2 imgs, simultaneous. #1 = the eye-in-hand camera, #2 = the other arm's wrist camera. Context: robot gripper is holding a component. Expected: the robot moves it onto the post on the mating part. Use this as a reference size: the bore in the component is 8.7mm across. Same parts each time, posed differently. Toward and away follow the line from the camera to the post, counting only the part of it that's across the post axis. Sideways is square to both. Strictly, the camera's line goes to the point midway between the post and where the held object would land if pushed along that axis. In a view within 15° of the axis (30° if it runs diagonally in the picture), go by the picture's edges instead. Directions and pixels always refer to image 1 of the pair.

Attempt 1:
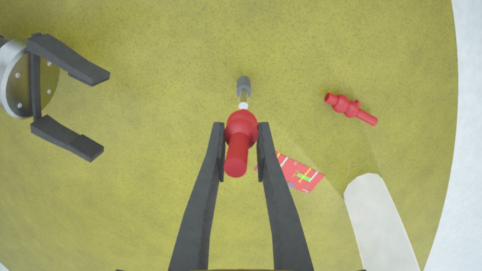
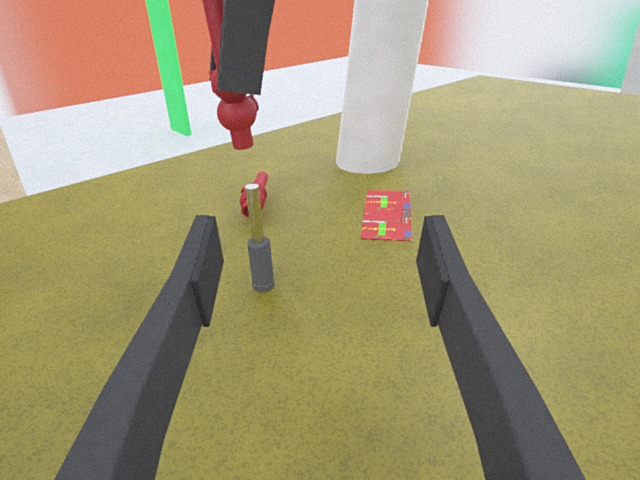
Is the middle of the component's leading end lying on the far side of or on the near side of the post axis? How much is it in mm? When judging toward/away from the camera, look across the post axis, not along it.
2 mm to the near side

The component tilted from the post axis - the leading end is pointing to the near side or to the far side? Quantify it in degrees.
5° to the far side
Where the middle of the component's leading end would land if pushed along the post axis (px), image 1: (243, 104)

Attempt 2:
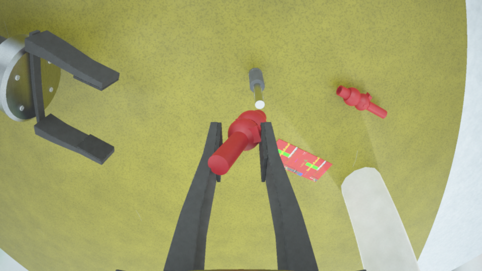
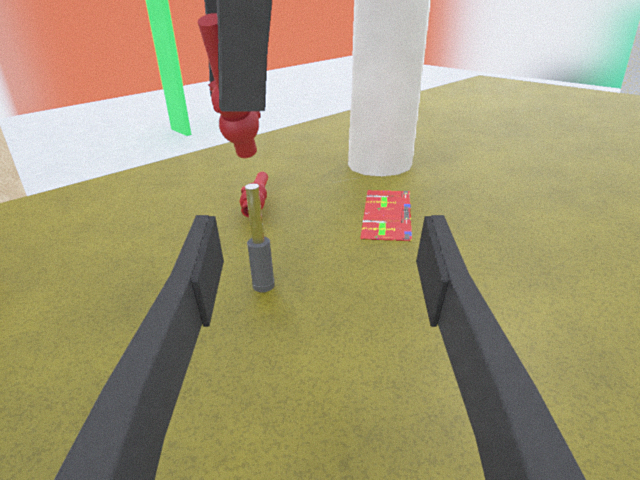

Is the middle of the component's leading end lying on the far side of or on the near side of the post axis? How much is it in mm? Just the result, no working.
1 mm to the near side

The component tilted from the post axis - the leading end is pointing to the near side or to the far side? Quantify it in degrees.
14° to the far side
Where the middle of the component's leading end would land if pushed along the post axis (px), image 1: (257, 103)

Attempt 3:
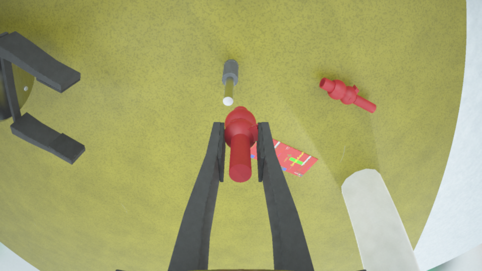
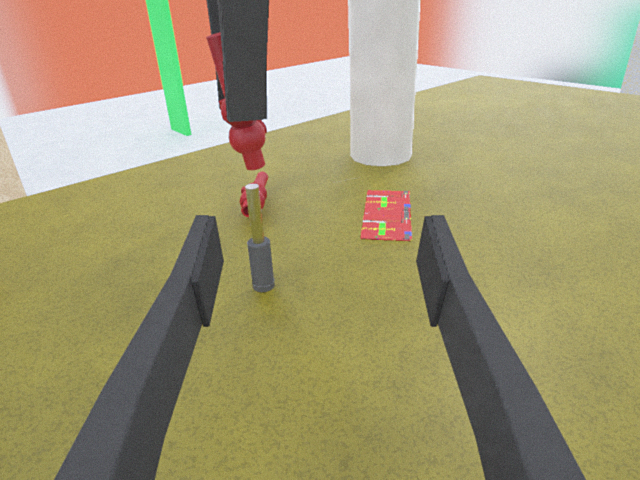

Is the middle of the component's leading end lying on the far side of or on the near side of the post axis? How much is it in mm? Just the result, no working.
5 mm to the far side

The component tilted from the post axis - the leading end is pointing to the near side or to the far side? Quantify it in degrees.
10° to the far side
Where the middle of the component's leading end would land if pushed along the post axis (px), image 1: (240, 107)

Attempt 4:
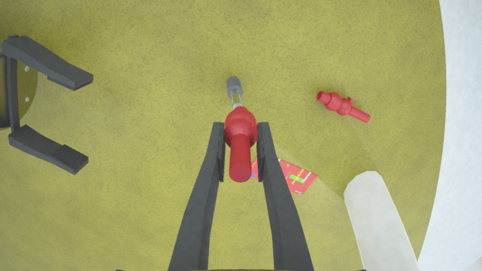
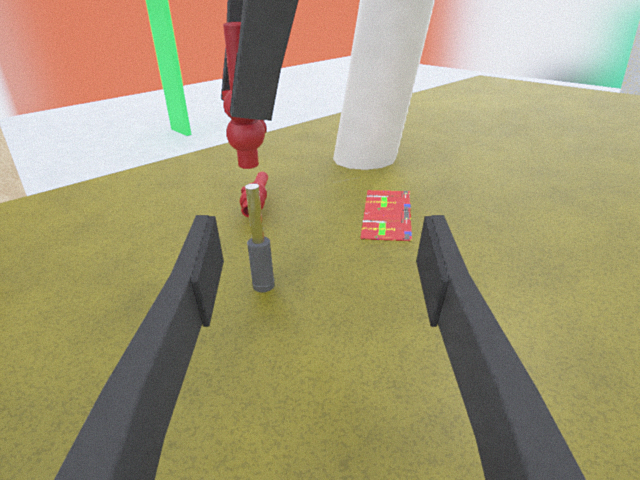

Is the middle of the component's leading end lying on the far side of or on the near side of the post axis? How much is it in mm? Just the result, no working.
0 mm
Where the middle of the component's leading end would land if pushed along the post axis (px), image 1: (239, 107)

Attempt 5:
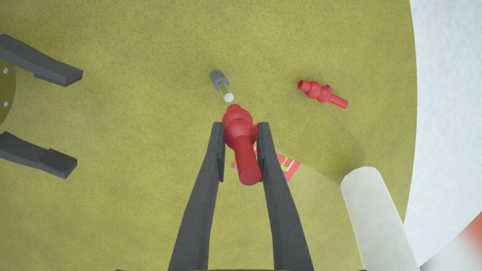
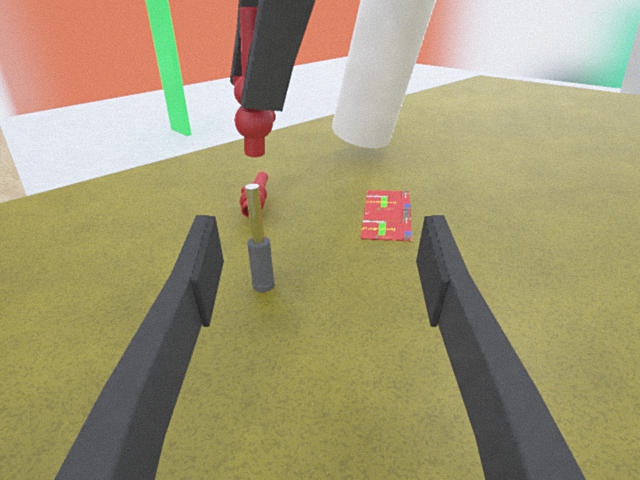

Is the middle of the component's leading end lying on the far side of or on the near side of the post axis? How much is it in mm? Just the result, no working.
4 mm to the far side

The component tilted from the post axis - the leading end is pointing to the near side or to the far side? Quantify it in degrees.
1° to the near side
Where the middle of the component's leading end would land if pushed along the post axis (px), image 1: (229, 102)
